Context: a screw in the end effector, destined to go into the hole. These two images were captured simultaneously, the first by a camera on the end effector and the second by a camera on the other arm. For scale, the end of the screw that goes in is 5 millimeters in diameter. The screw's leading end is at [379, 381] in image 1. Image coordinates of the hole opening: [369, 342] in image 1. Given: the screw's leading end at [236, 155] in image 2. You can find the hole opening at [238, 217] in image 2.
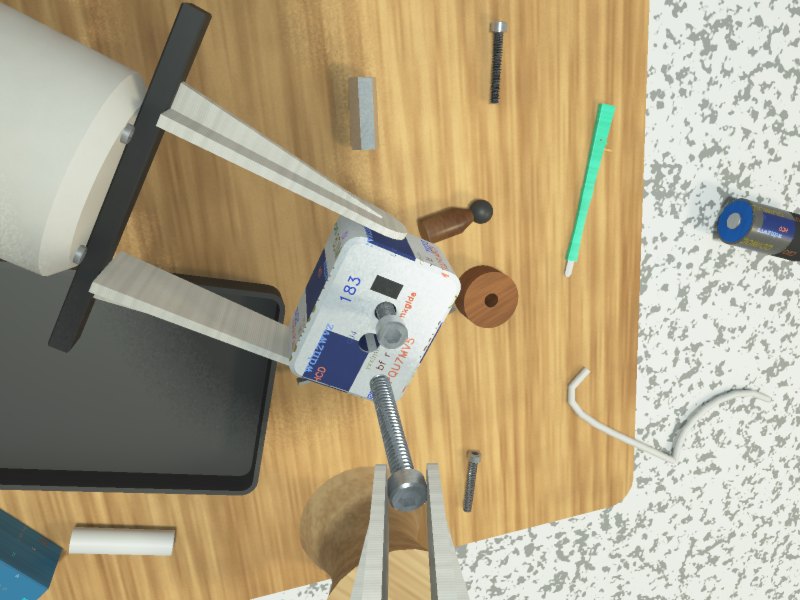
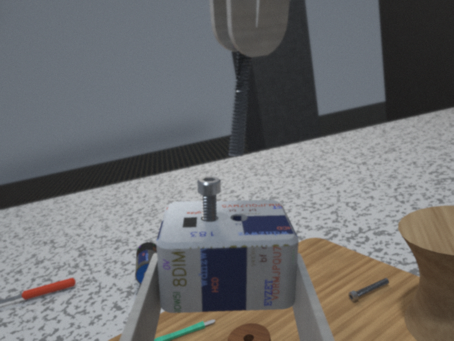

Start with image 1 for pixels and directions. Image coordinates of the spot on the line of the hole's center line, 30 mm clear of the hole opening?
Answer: [384, 405]

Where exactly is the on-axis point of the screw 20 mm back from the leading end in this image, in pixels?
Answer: [394, 439]

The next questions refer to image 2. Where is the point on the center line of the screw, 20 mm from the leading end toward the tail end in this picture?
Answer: [241, 91]

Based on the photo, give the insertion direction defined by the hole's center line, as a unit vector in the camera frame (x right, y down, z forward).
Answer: [0.00, 0.95, 0.31]

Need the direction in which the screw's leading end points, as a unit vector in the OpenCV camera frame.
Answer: [-0.07, 0.97, 0.23]

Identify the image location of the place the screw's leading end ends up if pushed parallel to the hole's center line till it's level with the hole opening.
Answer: [235, 218]

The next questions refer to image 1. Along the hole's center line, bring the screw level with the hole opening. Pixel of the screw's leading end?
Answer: [369, 338]

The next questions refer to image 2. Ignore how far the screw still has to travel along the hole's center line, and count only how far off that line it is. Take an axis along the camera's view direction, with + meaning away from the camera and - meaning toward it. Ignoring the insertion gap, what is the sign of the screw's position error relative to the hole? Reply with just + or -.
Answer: -

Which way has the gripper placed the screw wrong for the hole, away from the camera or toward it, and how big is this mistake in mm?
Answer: Toward the camera, 0.7 mm.

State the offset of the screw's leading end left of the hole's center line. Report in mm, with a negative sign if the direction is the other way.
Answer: 1.1

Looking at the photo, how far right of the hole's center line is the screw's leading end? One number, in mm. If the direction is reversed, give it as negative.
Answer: -1.1

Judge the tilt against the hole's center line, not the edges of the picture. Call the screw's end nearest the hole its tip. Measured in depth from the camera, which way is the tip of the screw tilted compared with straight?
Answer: Toward the camera

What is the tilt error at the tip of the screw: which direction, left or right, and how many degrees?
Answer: Left, 4°

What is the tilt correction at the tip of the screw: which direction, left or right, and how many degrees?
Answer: Right, 4°
